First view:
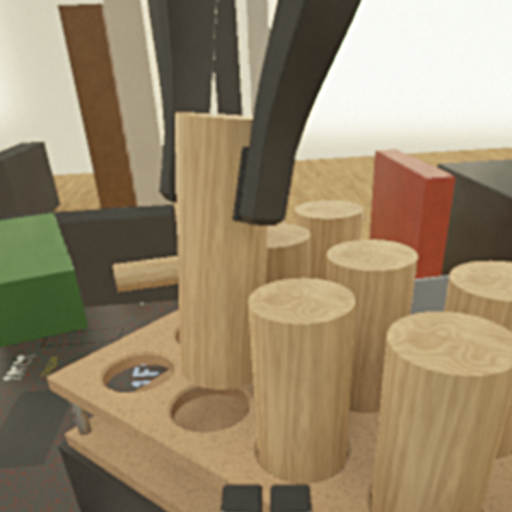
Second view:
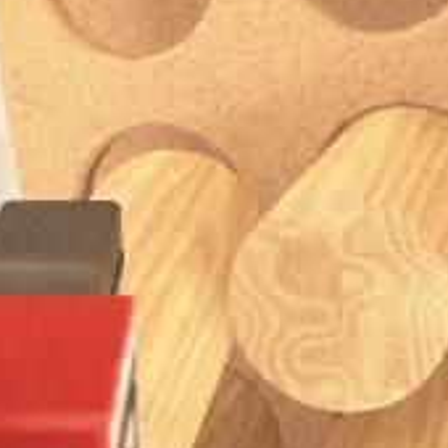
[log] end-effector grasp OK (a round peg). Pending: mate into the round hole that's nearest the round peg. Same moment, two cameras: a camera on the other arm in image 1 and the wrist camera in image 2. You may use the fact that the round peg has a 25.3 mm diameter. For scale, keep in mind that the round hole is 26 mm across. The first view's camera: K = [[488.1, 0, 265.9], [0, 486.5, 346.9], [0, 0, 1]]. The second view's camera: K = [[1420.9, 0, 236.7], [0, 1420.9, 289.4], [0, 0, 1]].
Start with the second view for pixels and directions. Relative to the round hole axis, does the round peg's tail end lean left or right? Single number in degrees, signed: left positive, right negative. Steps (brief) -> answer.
Leading end at (176, 238)
20 mm back along its center line: (147, 285)
If it were straight, that would be at (128, 281)
The difference has a component of 18.5 px right
At about 7.54 px/mm, that's 18.5 / 7.54 = 2.5 mm
Its tail end leans asin(2.5 / 20) = 7° that way, so its leading end points left
So: -7
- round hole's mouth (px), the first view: (210, 404)
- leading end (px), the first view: (220, 368)
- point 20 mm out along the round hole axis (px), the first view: (203, 352)
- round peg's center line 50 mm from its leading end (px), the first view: (223, 211)
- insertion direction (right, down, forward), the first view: [0.04, 0.86, 0.51]
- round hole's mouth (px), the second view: (161, 215)
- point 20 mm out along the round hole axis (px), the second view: (116, 253)
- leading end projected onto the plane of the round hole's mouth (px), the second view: (198, 217)
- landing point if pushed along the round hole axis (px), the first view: (223, 396)
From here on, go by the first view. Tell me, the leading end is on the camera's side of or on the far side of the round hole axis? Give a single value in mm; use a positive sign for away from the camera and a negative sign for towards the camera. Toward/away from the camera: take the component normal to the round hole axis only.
3.4
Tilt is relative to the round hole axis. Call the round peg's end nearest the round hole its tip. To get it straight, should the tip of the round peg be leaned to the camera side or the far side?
Lean it 3° to the far side.
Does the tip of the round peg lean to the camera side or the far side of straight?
It leans to the camera side, by 3°.
